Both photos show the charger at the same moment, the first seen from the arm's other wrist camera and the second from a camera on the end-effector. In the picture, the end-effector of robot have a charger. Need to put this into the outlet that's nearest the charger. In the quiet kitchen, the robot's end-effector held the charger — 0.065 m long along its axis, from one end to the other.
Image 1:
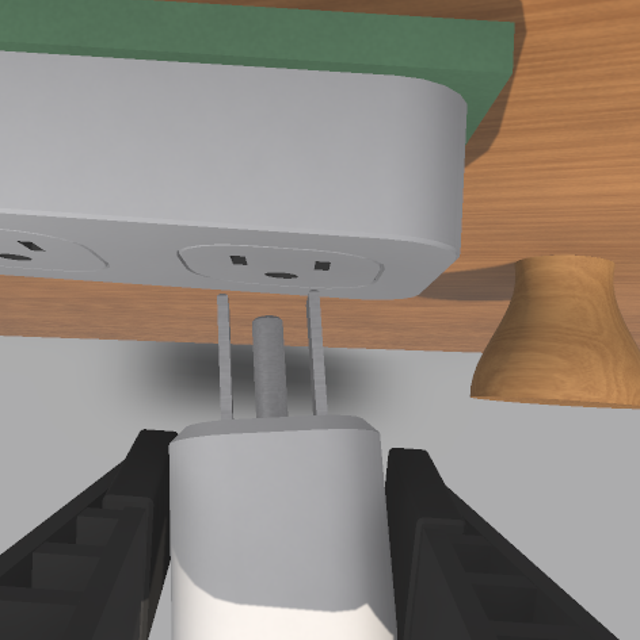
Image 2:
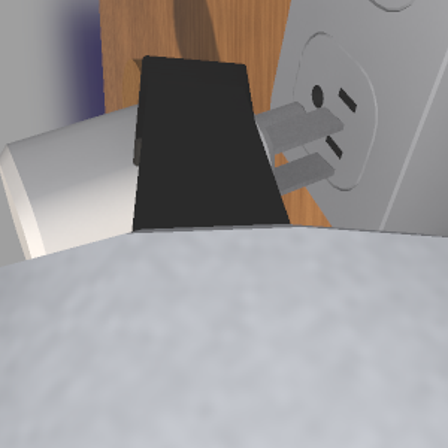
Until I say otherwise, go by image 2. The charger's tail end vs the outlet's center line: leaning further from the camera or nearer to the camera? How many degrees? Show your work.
If it were straight, the charger would be seen about 61° from end-on
It's seen about 59° from end-on
Its tail end leans 61 - 59 = 2° nearer to the camera, so its leading end points further from the camera
Answer: Nearer, 2°
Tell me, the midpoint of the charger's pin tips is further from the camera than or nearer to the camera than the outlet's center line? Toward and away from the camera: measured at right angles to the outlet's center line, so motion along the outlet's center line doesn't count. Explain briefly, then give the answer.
Image 2: leading end at (316, 126), outlet at (329, 110)
Image 1: leading end at (267, 307), outlet at (280, 269)
Let g be the gap along the axis, d the offset away from image 2's camera, and s the offset downward in image 2
s ≈ 3.2 mm
In image 2 it looks 3.1 mm out along the axis: 0.86 g + 0.5 d - 0.01 s = 3.1
In image 1 it looks -1.6 mm across the axis (right is positive): 0.64 d + 0.77 s = -1.6
Solving: g = 7.3 mm, d = -6.4 mm
Answer: Nearer
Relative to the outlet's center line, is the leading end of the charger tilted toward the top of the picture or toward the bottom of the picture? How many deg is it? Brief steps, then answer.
Leading end at (316, 126)
50 mm back along its center line: (96, 204)
If it were straight, that would be at (84, 153)
The difference has a component of 51.9 px toward the bottom of the picture
At about 5.29 px/mm, that's 51.9 / 5.29 = 9.8 mm
Its tail end leans asin(9.8 / 50) = 11° that way, so its leading end points toward the top of the picture
Answer: Up, 11°
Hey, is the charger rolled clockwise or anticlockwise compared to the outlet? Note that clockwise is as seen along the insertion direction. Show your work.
Across its leading end, its midline runs from (294, 105) to (340, 149)
Matched to the outlet, that would run from (294, 106) to (340, 148)
So it's rolled about 2° clockwise
Answer: Clockwise
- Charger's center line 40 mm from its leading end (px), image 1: (281, 590)
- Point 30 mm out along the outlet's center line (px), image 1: (267, 460)
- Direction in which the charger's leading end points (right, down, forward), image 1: [-0.05, -0.96, 0.28]
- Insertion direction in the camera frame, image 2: [0.95, -0.09, 0.29]
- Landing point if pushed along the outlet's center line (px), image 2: (345, 123)
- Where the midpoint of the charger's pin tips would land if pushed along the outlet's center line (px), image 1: (271, 260)
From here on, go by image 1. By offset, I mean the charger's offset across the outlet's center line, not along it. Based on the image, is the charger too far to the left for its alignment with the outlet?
Yes
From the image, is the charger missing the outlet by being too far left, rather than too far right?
Yes
